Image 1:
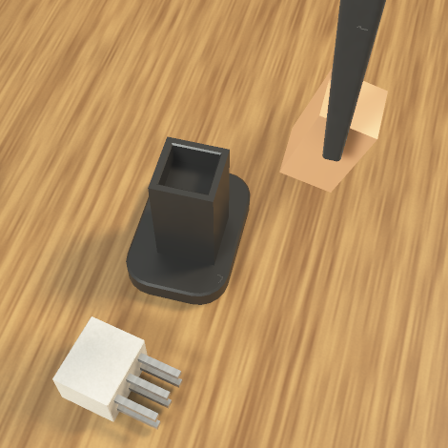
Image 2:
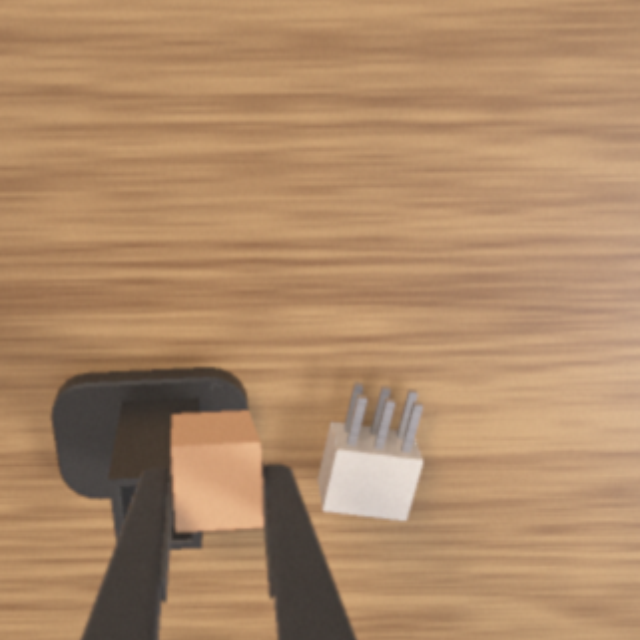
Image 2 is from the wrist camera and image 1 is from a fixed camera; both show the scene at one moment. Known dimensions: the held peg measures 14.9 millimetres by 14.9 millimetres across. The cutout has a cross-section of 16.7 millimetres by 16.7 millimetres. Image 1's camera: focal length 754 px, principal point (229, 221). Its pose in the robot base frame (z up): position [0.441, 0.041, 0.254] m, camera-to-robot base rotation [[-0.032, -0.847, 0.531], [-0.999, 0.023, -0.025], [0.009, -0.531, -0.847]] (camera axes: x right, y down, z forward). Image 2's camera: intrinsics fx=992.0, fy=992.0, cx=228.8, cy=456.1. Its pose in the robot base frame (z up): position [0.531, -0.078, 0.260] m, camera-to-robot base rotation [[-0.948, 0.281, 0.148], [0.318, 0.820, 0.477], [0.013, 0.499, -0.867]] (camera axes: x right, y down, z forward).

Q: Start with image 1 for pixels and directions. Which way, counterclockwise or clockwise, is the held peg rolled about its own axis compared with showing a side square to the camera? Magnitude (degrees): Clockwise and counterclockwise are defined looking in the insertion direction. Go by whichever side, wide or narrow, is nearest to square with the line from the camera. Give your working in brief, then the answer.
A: Across its tip, its midline runs from (285, 149) to (336, 170)
Square to the camera, that would run from (289, 143) to (333, 176)
So it's rolled about 18° counterclockwise
Answer: Counterclockwise, 18 degrees
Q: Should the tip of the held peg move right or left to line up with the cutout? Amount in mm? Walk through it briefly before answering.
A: Tip at (311, 159), cutout at (189, 168)
Gap along the axis ≈ 39.3 mm
Pushed straight in, it lands at (298, 235)
Its miss has a component of 111.7 px right
Scale that way ≈ 3.1 px/mm
Offset = 111.7 / 3.1 = 36.0 mm
Answer: Left, 36.0 mm
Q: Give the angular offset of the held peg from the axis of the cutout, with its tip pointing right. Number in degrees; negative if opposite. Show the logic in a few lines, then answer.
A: Tip at (311, 159)
10 mm back along its center line: (325, 141)
If it were straight, that would be at (315, 136)
The difference has a component of 10.3 px right
At about 3.87 px/mm, that's 10.3 / 3.87 = 2.7 mm
Its tail end leans asin(2.7 / 10) = 16° that way, so its tip points left
Answer: -16
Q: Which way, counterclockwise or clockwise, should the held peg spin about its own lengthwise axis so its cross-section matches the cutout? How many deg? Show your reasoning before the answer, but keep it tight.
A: Across its tip, its midline runs from (285, 149) to (336, 170)
Matched to the cutout, that would run from (285, 150) to (336, 169)
So it's rolled about 1° clockwise
Answer: Counterclockwise, 1 degree
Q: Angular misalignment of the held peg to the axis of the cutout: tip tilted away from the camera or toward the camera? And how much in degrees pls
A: Away, 6 degrees
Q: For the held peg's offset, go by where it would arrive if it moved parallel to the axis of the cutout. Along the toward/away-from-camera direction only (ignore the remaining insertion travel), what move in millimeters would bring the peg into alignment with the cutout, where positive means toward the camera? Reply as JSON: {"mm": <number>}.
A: {"mm": -24.1}
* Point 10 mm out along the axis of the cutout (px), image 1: (188, 149)
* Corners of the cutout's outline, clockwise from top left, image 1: (172, 144), (220, 153), (207, 193), (158, 183)
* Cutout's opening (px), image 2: (156, 514)
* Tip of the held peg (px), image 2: (212, 449)
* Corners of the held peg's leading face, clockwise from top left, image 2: (172, 414), (248, 410), (251, 484), (176, 488)
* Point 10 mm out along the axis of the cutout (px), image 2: (154, 537)
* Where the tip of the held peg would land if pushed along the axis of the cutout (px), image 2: (212, 366)
